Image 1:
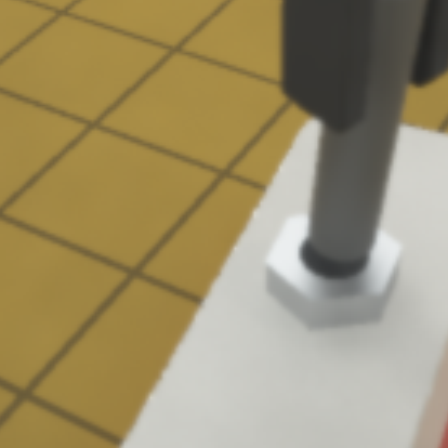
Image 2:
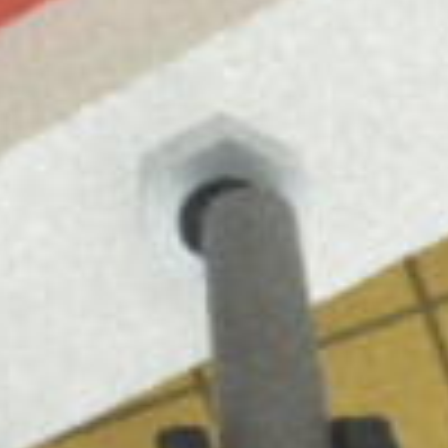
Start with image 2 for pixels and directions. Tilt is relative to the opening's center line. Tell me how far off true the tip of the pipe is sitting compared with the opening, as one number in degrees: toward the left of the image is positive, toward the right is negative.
-6.7°
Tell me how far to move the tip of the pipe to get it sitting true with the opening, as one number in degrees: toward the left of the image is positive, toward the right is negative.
6.7°
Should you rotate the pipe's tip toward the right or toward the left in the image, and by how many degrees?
Toward the left, 6.7°
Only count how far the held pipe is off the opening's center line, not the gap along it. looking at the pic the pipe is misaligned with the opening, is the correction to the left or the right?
to the left
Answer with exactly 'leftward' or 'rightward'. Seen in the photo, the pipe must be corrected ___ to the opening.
leftward
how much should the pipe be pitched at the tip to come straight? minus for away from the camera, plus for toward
-7.9°
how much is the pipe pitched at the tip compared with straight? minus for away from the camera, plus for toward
+7.9°
